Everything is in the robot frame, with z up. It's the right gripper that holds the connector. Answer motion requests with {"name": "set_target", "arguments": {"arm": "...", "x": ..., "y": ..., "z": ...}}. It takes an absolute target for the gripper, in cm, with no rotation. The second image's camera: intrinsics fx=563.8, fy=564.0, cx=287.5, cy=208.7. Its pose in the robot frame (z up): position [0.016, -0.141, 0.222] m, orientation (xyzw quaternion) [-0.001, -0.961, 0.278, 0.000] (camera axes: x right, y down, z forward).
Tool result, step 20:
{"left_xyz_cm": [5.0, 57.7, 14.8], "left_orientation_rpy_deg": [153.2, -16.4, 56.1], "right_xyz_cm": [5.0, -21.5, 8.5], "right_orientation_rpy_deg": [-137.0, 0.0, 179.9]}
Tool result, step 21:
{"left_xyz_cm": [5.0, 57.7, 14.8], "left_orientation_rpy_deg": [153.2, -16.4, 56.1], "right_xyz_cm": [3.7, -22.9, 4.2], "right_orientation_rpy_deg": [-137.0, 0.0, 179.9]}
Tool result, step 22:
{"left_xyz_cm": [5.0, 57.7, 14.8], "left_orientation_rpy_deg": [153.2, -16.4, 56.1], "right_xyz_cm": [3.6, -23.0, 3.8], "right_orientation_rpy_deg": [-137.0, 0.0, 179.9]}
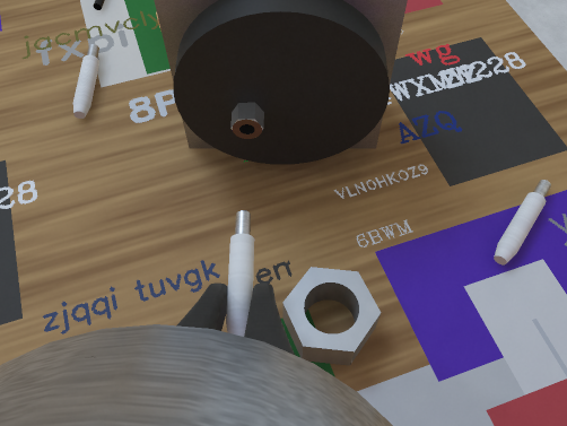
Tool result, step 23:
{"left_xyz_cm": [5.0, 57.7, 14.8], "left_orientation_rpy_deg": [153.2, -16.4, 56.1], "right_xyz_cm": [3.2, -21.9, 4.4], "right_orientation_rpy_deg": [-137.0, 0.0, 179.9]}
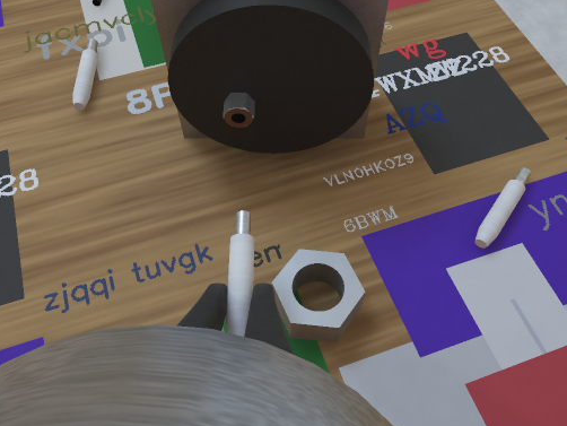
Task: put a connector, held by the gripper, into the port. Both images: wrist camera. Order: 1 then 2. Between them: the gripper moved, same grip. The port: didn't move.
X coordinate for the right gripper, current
3.2

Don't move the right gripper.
{"name": "set_target", "arguments": {"arm": "right", "x": 3.2, "y": -21.9, "z": 4.4}}
